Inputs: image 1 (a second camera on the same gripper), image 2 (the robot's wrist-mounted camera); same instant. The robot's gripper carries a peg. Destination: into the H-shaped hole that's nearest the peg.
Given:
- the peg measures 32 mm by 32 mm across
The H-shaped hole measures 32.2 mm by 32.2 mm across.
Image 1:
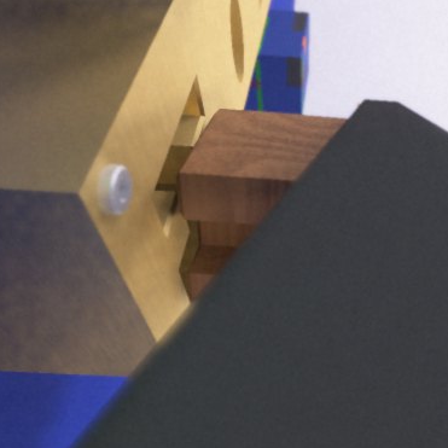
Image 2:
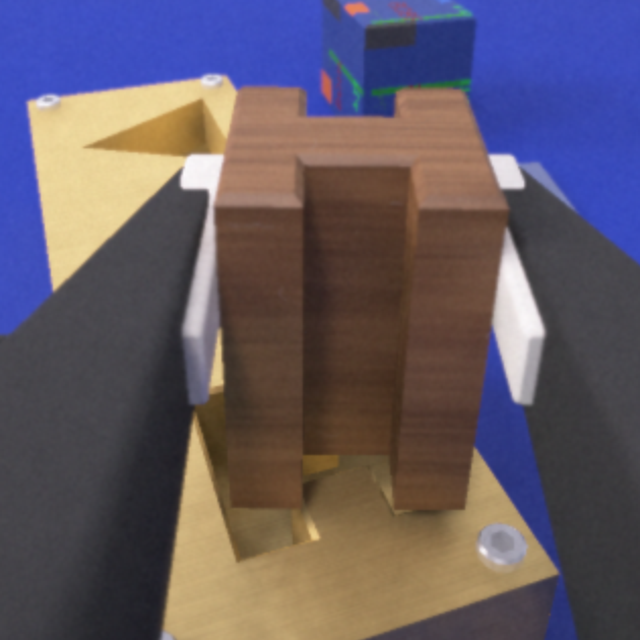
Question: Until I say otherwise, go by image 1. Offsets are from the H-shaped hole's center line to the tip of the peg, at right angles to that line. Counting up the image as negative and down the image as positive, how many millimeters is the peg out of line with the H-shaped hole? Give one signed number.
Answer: +3.2 mm

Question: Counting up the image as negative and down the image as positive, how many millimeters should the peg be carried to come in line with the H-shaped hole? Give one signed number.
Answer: -3.2 mm

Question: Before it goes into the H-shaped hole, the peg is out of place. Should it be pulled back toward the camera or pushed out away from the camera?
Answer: Pulled back

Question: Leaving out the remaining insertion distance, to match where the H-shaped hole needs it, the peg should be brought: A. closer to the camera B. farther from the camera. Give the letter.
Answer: A

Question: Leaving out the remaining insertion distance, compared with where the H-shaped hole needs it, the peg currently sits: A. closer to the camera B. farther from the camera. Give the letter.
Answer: B
